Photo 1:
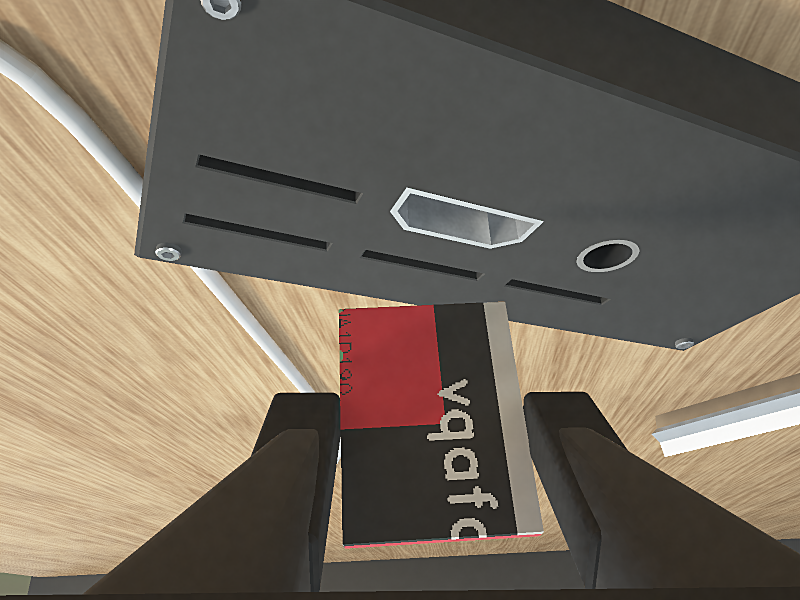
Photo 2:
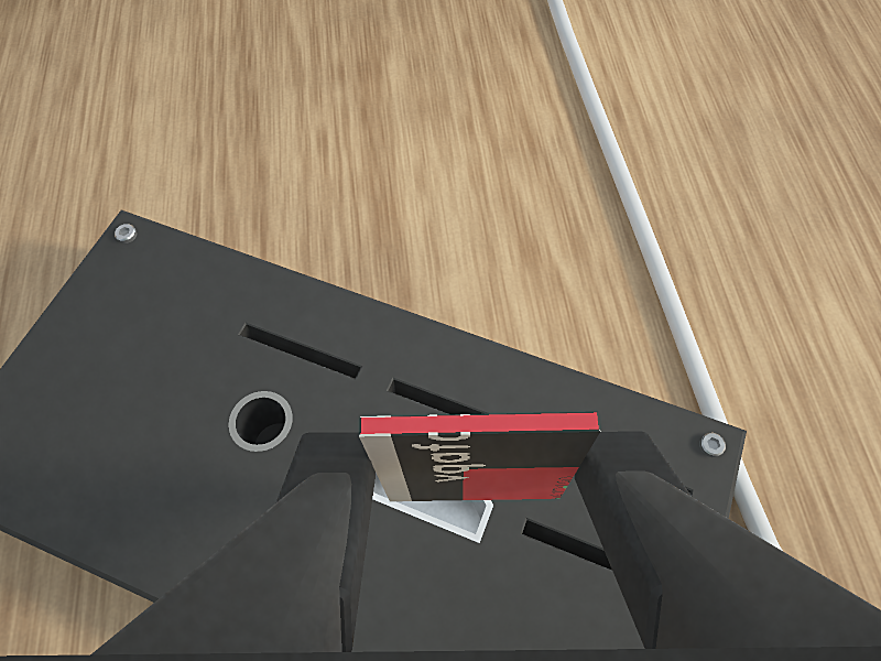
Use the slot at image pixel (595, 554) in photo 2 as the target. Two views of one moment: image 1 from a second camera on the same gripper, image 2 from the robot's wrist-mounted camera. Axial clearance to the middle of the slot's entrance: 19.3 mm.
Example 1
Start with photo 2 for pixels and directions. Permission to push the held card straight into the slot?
Not yet. Roll the held card 23 degrees clockwise, as seen from its back end. Shift the held card 20.4 mm right and 5.4 mm toward the bottom of the picture. Then guide it straight in.
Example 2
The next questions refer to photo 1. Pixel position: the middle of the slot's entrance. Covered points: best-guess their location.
[282, 180]
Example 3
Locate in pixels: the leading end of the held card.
[421, 308]
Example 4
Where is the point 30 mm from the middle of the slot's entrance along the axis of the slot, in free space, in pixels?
[270, 366]
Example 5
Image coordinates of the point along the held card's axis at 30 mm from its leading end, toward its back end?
[441, 523]
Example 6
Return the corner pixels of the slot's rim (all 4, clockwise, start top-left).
[199, 155], [361, 193], [355, 202], [197, 166]
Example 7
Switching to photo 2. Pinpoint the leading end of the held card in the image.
[474, 493]
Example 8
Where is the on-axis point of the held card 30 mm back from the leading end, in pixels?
[478, 429]
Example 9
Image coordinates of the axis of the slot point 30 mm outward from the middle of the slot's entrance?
[642, 514]
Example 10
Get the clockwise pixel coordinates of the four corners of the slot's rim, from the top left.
[527, 519], [671, 576], [667, 592], [522, 533]
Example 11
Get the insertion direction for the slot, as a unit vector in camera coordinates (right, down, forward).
[0.01, 0.46, 0.89]
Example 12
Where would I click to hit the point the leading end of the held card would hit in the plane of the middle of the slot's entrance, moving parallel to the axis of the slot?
[470, 521]
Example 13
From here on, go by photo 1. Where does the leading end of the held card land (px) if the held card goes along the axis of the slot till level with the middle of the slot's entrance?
[415, 200]
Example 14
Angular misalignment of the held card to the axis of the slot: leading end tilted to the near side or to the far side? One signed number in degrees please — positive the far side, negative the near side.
2
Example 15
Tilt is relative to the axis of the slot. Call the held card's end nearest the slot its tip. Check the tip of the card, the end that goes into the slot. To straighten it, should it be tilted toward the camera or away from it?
Toward the camera
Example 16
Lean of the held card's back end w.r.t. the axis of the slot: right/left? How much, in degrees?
right, 1 degree
